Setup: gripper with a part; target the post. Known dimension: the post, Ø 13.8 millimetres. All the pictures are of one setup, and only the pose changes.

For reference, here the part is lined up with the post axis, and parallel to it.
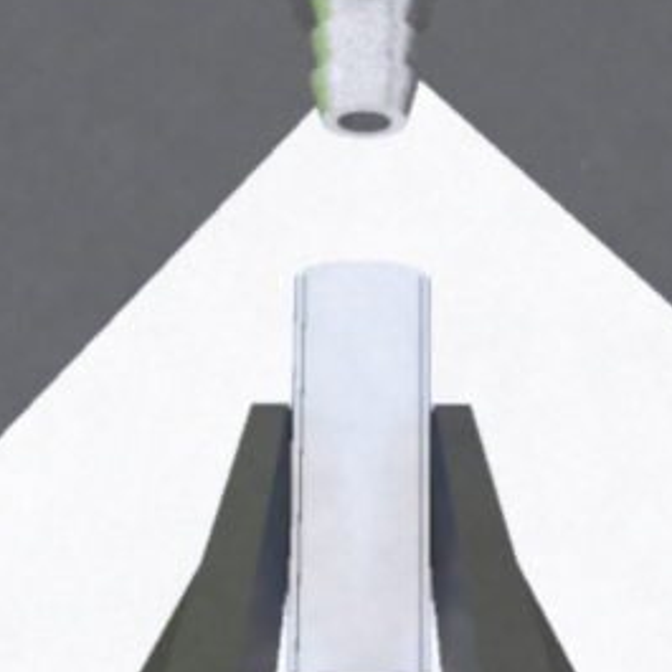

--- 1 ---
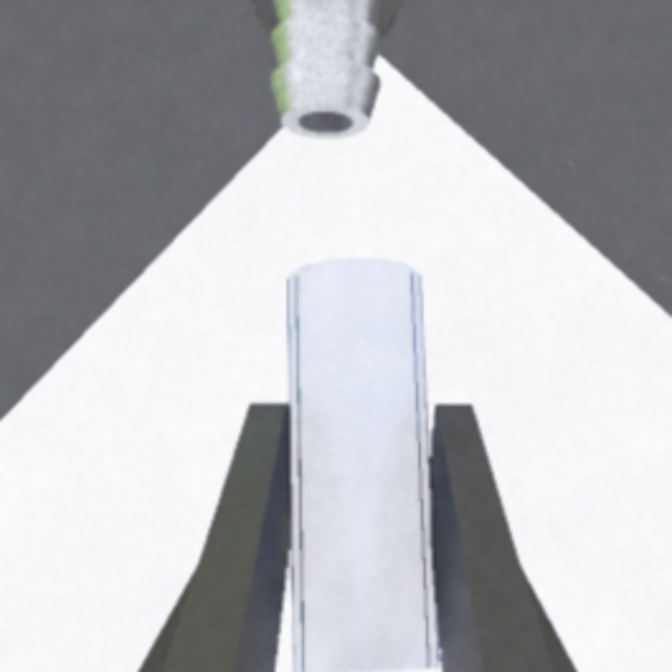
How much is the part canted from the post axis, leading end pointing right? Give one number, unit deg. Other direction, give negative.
-2
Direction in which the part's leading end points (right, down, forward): [-0.04, -0.96, 0.26]

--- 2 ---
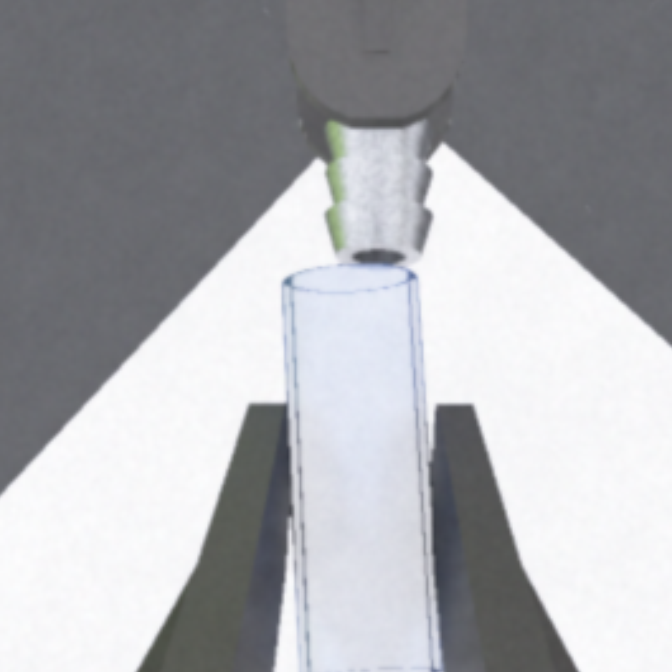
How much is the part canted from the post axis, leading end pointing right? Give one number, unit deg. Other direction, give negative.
-4
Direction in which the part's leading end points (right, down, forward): [-0.06, -0.99, 0.16]

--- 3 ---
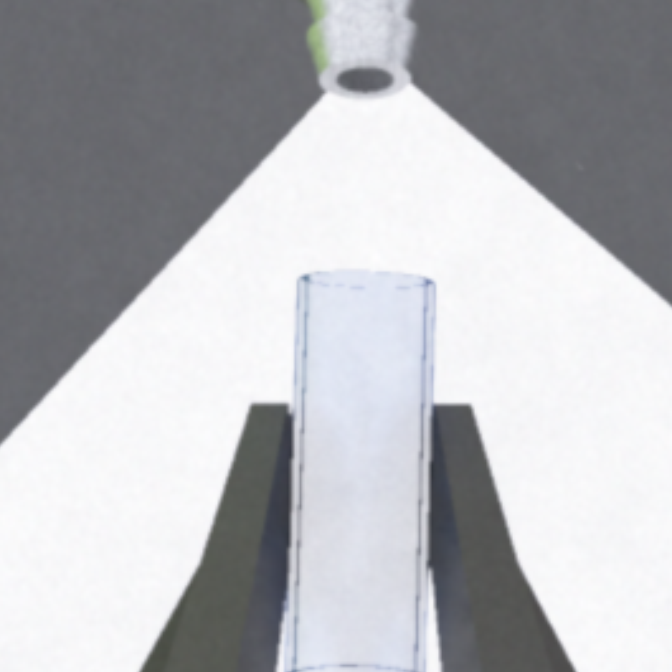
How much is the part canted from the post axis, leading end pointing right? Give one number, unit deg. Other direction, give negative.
+3
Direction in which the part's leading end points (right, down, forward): [0.03, -1.00, 0.07]

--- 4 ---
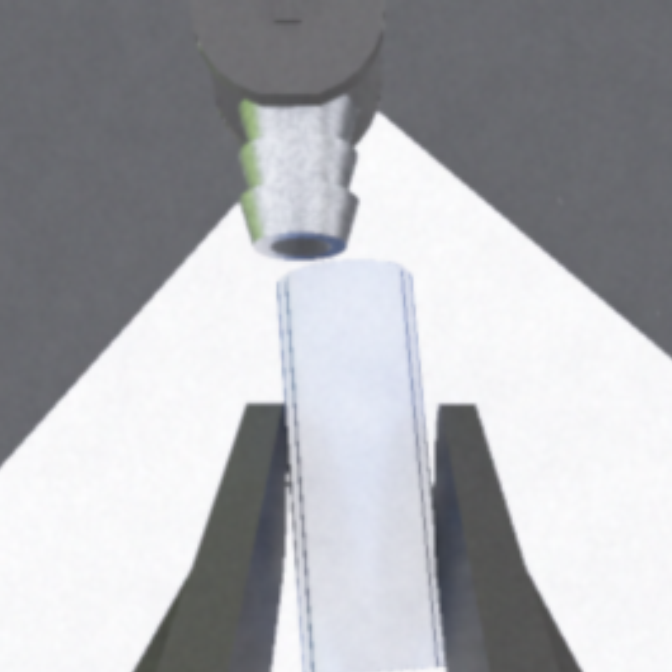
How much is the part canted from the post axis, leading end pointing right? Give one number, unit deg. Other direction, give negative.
-3
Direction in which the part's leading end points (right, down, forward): [-0.09, -0.97, 0.23]

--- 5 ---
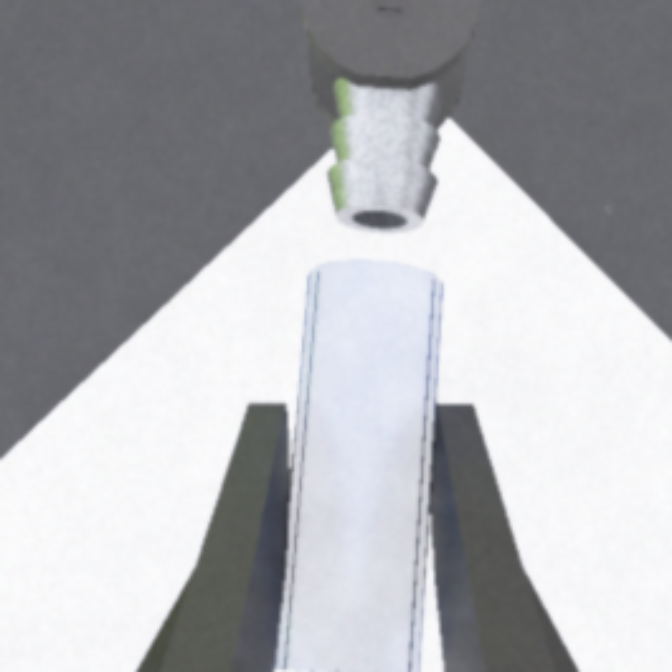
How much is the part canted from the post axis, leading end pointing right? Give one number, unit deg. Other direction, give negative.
0
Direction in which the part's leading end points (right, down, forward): [0.06, -0.97, 0.23]

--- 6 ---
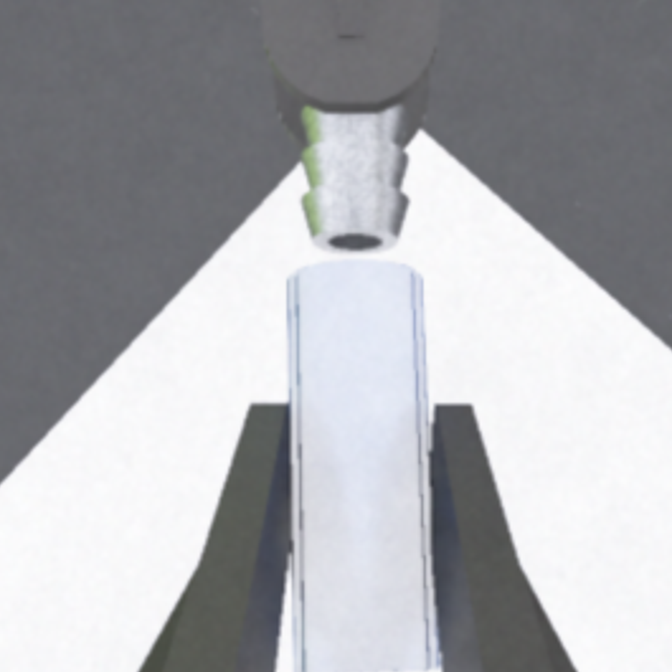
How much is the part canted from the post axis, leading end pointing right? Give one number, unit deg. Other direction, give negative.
-2
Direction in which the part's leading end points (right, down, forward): [-0.04, -0.97, 0.23]

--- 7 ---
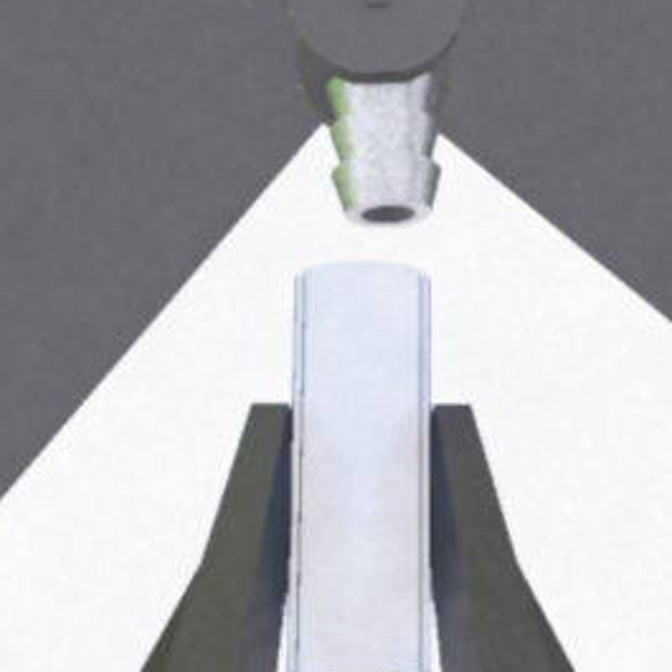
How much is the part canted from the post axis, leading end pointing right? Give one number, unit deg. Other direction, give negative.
+3
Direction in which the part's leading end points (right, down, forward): [0.00, -0.97, 0.22]
